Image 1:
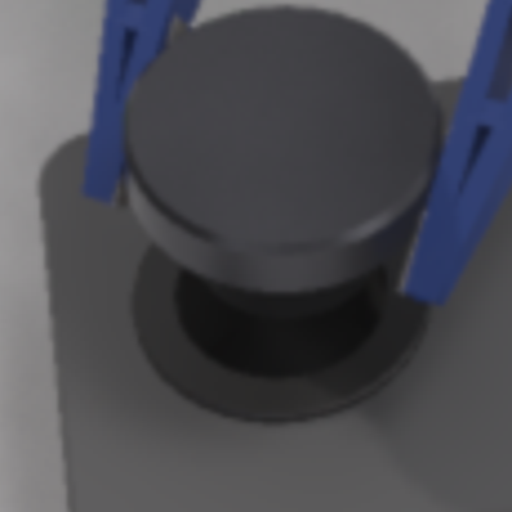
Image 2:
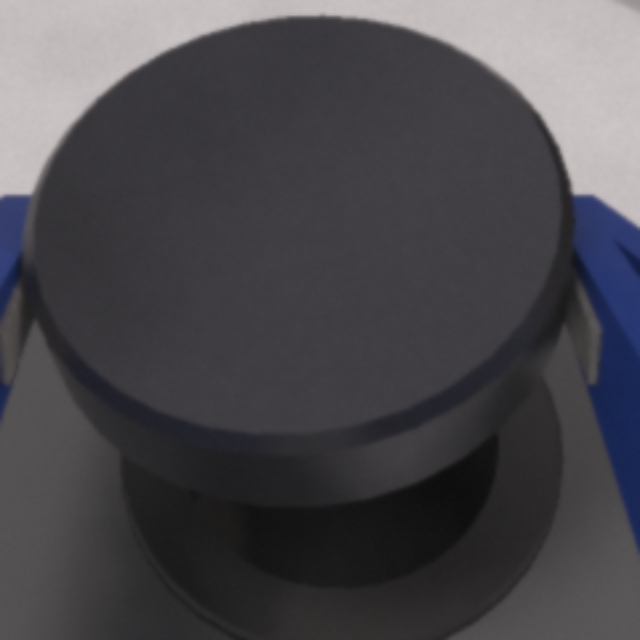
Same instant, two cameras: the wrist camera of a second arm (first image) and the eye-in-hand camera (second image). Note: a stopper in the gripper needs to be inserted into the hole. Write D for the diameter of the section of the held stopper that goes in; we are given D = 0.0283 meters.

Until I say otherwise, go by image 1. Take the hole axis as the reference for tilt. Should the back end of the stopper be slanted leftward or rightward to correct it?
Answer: It should be slanted leftward.
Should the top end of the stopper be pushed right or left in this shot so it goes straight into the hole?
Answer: Left.
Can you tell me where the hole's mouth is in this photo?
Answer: [281, 290]
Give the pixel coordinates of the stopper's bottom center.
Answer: [286, 241]
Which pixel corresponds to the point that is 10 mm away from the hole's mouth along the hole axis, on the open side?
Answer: [276, 243]
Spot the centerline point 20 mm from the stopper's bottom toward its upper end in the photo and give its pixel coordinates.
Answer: [282, 142]
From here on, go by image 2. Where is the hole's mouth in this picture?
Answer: [339, 438]
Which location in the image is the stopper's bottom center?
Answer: [321, 380]
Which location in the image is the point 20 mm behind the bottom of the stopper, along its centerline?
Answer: [299, 237]
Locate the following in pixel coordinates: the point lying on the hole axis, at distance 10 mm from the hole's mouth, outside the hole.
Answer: [337, 380]
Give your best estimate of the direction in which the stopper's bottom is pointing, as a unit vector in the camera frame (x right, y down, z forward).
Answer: [0.09, 0.62, 0.78]
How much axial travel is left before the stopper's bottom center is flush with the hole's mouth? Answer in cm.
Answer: 1.07 cm
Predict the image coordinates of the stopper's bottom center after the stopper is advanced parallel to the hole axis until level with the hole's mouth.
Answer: [325, 442]
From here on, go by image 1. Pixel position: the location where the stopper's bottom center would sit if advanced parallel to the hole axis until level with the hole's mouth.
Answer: [291, 291]
